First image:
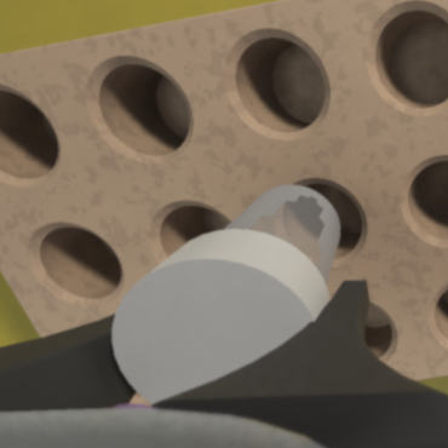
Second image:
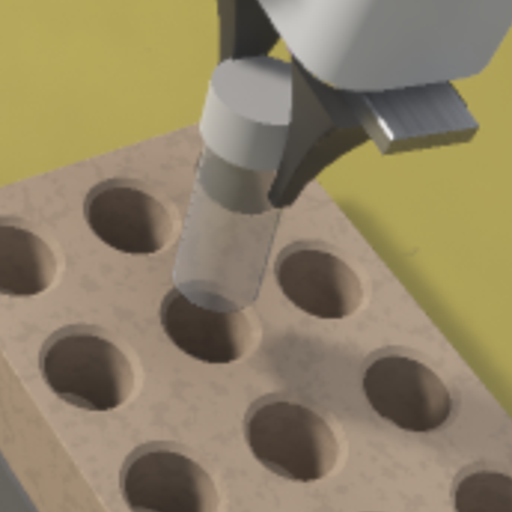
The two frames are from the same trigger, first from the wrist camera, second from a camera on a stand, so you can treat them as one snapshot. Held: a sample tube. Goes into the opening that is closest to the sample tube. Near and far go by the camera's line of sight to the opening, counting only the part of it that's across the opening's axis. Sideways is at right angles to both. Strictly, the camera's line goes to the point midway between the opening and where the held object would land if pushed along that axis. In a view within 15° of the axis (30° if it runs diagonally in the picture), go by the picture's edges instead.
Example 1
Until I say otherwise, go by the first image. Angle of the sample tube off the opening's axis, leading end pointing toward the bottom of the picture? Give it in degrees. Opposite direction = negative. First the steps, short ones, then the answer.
Leading end at [296, 227]
50 mm back along its center line: [246, 307]
If it were straight, that would be at [196, 312]
The difference has a component of 3.2 px toward the top of the picture
At about 5.57 px/mm, that's 3.2 / 5.57 = 0.6 mm
Its back end leans asin(0.6 / 50) = 1° that way, so its leading end points toward the bottom of the picture
So: +1
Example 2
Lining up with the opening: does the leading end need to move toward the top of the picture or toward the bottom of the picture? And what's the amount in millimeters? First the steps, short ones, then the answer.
Leading end at [296, 227], opening at [320, 224]
Gap along the axis ≈ 18.4 mm
Pushed straight in, it lands at [316, 209]
Its miss has a component of 15.3 px toward the top of the picture
Scale that way ≈ 3.33 px/mm
Offset = 15.3 / 3.33 = 4.6 mm
So: down, 4.6 mm
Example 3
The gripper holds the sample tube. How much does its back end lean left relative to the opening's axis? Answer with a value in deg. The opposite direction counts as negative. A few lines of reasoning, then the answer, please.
Leading end at [296, 227]
50 mm back along its center line: [246, 307]
If it were straight, that would be at [196, 312]
The difference has a component of 49.6 px right
At about 6.08 px/mm, that's 49.6 / 6.08 = 8.2 mm
Its back end leans asin(8.2 / 50) = 9° that way, so its leading end points left
So: -9
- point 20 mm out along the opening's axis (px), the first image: [298, 246]
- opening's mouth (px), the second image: [210, 322]
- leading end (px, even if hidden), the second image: [215, 284]
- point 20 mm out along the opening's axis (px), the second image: [232, 275]
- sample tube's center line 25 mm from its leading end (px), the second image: [234, 211]
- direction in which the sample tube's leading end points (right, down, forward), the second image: [-0.10, 0.80, 0.59]
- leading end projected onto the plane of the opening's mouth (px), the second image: [196, 326]
